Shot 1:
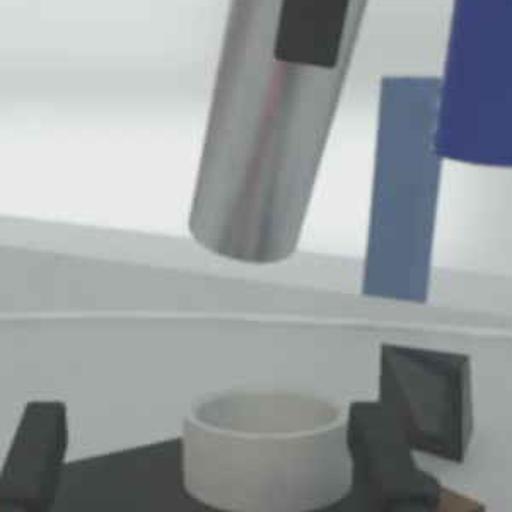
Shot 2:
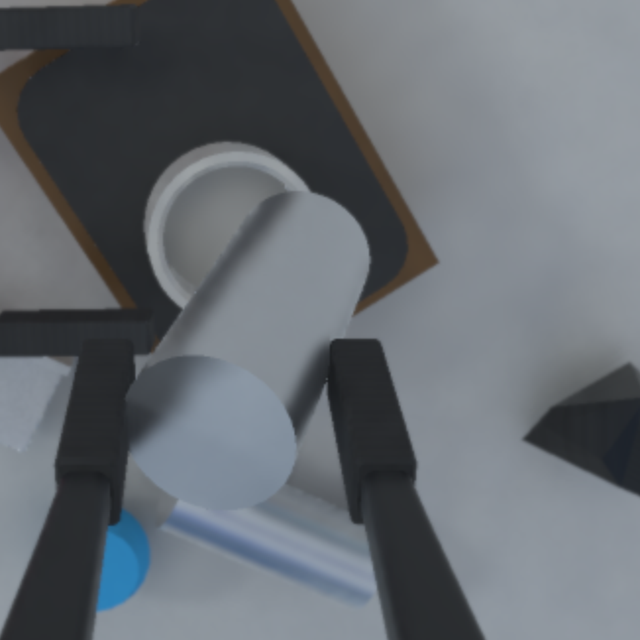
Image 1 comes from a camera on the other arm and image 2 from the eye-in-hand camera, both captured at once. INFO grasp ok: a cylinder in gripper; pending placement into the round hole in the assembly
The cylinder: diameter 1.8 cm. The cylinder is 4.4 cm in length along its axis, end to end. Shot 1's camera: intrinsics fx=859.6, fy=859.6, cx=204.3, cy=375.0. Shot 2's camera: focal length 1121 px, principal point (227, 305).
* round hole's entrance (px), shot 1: (267, 408)
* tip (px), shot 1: (242, 232)
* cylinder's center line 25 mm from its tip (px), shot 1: (279, 78)
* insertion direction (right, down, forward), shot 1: [0.02, 0.96, 0.28]
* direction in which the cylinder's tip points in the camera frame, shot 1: [-0.18, 0.76, 0.62]
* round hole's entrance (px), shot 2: (236, 240)
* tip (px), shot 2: (302, 255)
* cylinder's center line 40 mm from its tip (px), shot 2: (218, 414)
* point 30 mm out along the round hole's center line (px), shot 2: (265, 286)
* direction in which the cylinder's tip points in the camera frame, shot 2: [0.27, -0.44, 0.86]
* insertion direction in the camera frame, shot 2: [-0.12, -0.26, 0.96]
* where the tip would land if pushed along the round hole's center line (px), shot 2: (269, 216)
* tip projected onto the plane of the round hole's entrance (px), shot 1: (244, 398)

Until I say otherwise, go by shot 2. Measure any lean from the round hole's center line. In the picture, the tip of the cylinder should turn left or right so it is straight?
left

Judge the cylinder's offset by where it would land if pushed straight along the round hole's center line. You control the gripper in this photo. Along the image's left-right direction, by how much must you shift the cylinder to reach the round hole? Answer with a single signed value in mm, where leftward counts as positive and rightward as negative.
+5.2 mm

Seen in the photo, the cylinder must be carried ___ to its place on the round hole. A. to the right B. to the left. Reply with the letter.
B

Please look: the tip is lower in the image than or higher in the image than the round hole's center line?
higher

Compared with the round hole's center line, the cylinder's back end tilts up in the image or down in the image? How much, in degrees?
down, 12°

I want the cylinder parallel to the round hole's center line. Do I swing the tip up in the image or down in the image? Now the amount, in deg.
down, 12°

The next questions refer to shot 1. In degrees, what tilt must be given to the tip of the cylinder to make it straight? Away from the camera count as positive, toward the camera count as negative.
-22°

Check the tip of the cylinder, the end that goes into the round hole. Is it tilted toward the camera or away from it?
Away from it

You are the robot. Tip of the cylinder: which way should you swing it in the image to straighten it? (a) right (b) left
a
